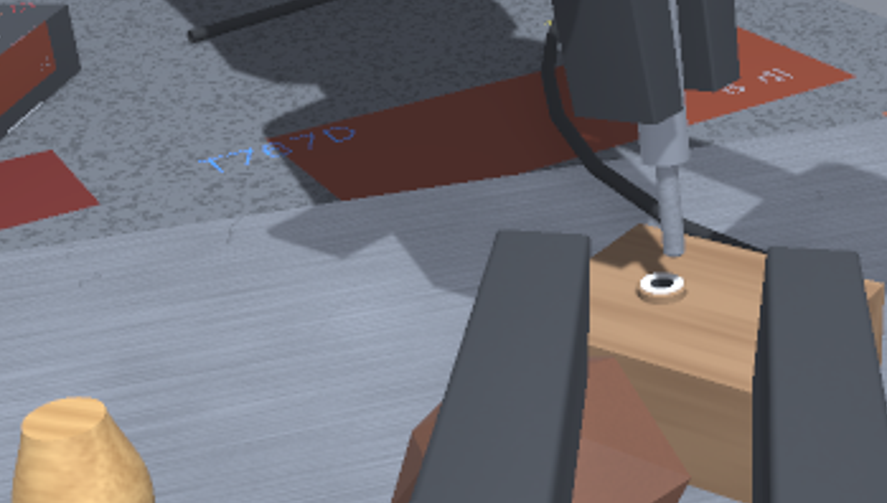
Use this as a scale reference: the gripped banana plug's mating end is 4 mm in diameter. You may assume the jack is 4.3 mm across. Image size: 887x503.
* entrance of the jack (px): (661, 283)
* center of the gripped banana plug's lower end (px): (674, 254)
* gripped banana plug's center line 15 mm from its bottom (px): (667, 175)
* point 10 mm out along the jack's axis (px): (660, 234)
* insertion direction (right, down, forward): [0.00, 0.90, 0.44]
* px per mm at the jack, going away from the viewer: 2.6
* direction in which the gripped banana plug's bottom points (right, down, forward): [0.07, 0.95, 0.32]
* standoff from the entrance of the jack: 6.7 mm
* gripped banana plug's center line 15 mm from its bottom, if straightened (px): (672, 179)
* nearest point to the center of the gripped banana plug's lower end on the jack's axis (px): (660, 250)
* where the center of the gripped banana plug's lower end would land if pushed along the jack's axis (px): (675, 287)
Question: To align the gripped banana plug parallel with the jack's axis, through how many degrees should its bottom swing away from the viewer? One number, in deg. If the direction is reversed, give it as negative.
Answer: 8
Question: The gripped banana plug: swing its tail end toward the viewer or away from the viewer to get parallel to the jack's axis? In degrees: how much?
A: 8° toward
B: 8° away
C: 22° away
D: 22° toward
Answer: A
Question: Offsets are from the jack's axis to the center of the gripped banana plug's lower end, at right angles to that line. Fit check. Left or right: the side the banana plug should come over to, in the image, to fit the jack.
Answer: Left
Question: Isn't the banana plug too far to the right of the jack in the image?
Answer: Yes
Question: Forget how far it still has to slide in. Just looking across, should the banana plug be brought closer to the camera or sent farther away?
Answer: farther away
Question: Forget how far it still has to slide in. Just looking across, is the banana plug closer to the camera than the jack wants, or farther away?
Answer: closer
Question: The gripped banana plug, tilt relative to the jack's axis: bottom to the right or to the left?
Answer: right
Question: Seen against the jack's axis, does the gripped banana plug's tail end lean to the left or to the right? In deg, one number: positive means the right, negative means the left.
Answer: -4
